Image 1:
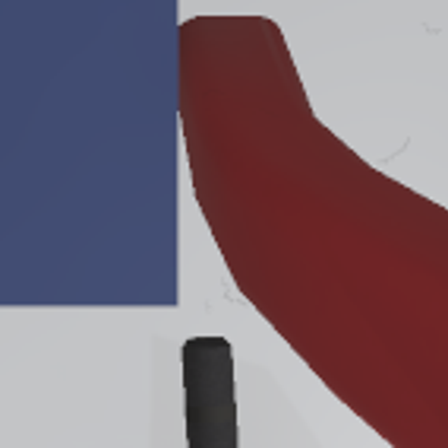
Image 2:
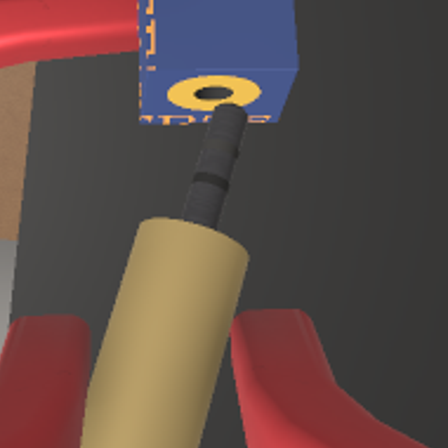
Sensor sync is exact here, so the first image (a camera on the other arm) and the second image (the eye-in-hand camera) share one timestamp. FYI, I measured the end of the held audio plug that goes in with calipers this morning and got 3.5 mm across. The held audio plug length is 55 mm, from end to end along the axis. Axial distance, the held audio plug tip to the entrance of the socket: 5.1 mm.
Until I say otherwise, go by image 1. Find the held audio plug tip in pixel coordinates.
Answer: (205, 337)
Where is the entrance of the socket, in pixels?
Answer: (78, 267)
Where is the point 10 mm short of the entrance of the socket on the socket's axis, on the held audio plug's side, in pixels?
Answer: (78, 413)
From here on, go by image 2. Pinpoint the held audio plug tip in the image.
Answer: (232, 108)
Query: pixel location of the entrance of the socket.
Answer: (213, 93)
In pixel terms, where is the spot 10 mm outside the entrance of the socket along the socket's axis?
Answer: (218, 185)
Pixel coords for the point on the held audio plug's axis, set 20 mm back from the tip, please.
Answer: (175, 305)
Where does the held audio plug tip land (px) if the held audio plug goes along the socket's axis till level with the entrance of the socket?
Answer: (229, 59)
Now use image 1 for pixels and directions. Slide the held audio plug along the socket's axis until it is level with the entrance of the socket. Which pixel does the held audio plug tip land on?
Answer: (206, 263)
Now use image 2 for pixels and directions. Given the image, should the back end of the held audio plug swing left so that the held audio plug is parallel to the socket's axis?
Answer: No
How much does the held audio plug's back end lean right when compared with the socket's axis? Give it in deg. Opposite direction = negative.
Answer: -17.6
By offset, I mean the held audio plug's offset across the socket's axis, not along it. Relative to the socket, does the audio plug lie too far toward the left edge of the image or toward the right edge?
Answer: It lies too far toward the right edge.
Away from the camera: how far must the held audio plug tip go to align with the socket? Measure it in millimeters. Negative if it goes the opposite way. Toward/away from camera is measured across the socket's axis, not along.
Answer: +9
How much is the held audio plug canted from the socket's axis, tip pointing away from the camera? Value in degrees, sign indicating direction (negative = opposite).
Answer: +4.9
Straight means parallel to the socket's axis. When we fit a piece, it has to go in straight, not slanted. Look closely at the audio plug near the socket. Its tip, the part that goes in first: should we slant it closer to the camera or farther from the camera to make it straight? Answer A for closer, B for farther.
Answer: A
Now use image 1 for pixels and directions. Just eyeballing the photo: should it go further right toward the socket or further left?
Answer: It should go further left.
